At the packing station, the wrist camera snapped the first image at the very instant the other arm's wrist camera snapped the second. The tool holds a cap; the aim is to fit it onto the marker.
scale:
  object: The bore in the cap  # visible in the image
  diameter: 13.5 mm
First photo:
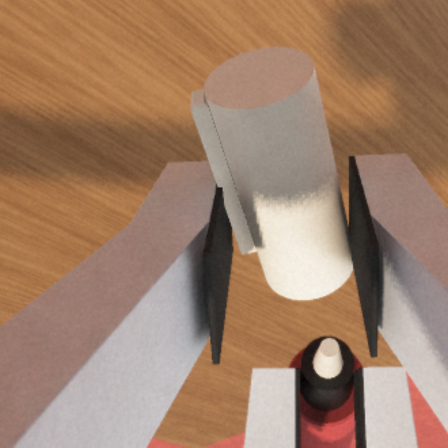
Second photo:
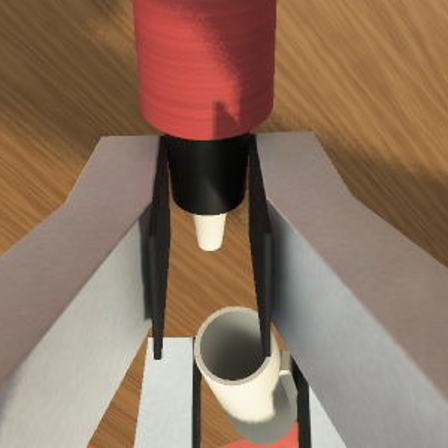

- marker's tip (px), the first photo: (329, 347)
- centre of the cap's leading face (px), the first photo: (309, 264)
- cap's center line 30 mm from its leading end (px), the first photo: (272, 127)
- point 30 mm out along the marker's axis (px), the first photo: (334, 293)
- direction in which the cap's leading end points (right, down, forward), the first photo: [0.19, 0.80, 0.56]
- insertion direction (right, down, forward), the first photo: [0.00, 0.59, 0.81]
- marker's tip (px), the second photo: (209, 242)
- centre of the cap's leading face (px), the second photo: (234, 344)
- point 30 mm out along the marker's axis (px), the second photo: (212, 364)
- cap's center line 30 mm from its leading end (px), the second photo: (257, 394)
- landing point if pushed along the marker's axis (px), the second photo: (234, 221)
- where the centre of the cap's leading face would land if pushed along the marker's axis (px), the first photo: (308, 323)
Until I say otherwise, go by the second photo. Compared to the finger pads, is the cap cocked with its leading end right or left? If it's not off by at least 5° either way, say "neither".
left
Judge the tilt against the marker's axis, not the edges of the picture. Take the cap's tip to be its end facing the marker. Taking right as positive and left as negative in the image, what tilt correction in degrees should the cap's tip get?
10°
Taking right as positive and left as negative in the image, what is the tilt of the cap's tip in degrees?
-10°
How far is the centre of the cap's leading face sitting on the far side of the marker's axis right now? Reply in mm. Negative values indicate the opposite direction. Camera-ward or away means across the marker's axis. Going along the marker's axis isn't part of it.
5
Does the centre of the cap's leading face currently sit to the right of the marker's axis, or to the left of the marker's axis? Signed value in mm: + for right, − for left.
4
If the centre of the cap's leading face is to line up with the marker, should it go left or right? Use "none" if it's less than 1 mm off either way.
left
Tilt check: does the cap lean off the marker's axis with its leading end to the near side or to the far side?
near side
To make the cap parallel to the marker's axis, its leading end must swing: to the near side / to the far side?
far side
